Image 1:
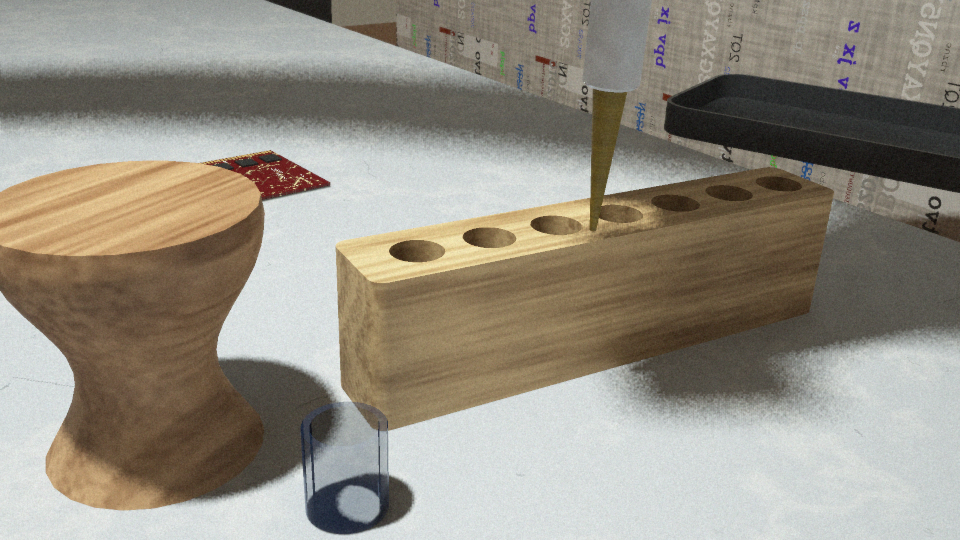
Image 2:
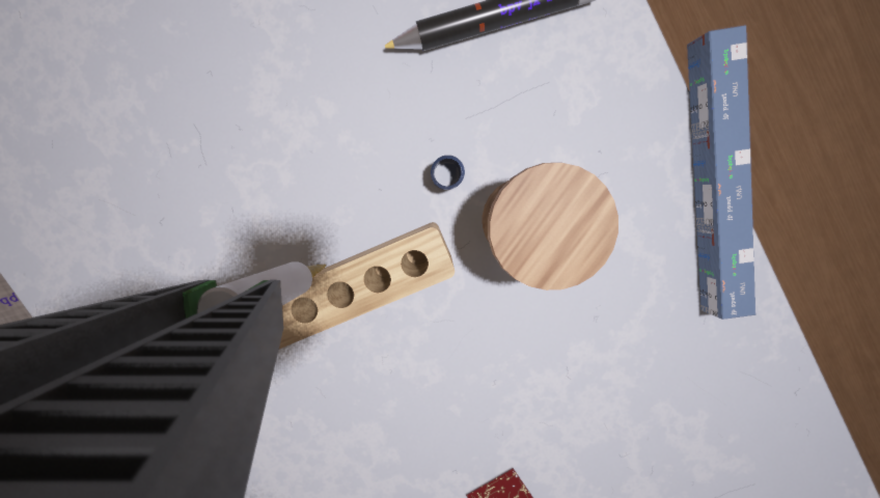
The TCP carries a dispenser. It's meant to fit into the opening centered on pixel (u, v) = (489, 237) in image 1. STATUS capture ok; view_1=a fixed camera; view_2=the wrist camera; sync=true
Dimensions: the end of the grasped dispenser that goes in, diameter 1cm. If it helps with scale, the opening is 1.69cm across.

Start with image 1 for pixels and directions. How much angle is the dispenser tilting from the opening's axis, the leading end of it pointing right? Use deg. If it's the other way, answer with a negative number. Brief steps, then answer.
Leading end at (592, 229)
50 mm back along its center line: (612, 66)
If it were straight, that would be at (607, 65)
The difference has a component of 4.8 px right
At about 3.6 px/mm, that's 4.8 / 3.6 = 1.3 mm
Its rear end leans asin(1.3 / 50) = 1° that way, so its leading end points left
So: -1
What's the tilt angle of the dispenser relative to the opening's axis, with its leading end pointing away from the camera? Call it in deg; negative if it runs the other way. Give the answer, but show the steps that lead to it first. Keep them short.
Leading end at (592, 229)
50 mm back along its center line: (612, 66)
If it were straight, that would be at (607, 65)
The difference has a component of 1.4 px closer to the camera
At about 0.78 px/mm, that's 1.4 / 0.78 = 1.8 mm
Its rear end leans asin(1.8 / 50) = 2° that way, so its leading end points farther from the camera
So: 2
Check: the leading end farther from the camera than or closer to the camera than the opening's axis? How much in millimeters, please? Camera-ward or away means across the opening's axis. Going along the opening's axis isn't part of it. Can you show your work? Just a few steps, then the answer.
Image 1: leading end at (592, 229), opening at (489, 237)
Image 2: leading end at (324, 265), opening at (377, 279)
Let g be the gap along the axis, d the offset away from image 1's camera, and s the offset to the right in image 1
s ≈ 31.6 mm
In image 1 it looks 3.5 mm out along the axis: 0.92 g + 0.39 d - 0.02 s = 3.5
In image 2 it looks 11.0 mm out along the axis: 0.26 g + 0.87 d + 0.41 s = 11.0
Solving: g = 6.2 mm, d = -4.1 mm
So: Closer, 4.1 mm
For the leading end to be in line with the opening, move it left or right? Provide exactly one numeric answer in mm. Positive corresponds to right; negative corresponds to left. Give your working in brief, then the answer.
Leading end at (592, 229), opening at (489, 237)
Gap along the axis ≈ 6.3 mm
Pushed straight in, it lands at (591, 248)
Its miss has a component of 102.1 px right
Scale that way ≈ 3.23 px/mm
Offset = 102.1 / 3.23 = 31.6 mm
So: -31.6
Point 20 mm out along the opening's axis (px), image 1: (491, 176)
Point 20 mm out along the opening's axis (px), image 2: (371, 286)
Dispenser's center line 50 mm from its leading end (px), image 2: (292, 280)
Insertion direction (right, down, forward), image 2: [0.02, -0.14, 0.99]
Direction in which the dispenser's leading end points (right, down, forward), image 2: [0.04, -0.10, 0.99]
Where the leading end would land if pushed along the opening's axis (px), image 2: (327, 263)
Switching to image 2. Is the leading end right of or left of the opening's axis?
Left
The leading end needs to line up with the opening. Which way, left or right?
Right
